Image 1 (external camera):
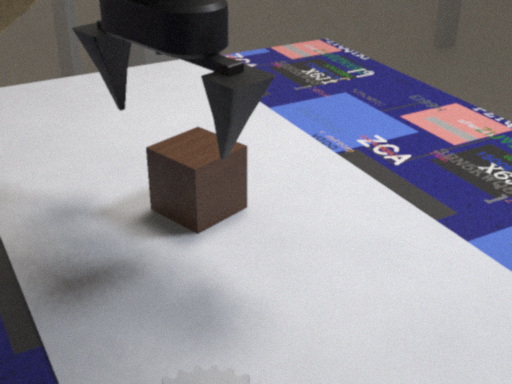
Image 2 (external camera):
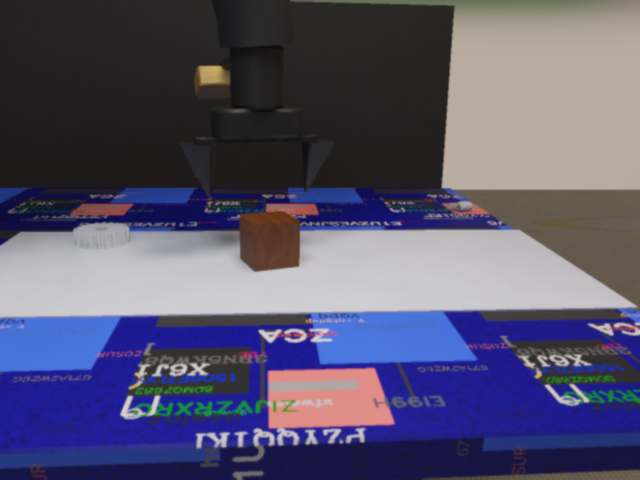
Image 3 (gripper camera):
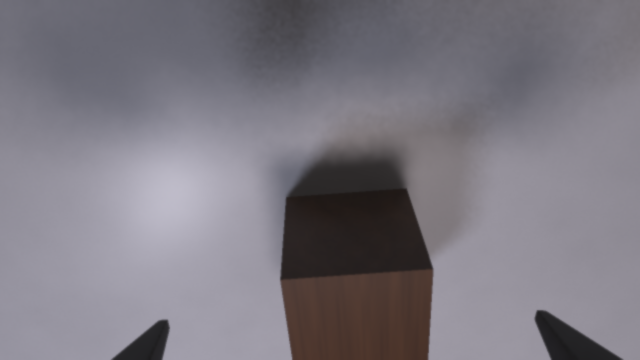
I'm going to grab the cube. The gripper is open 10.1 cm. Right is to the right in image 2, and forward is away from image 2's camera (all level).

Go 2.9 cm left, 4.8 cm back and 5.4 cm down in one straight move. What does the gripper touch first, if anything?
The cube
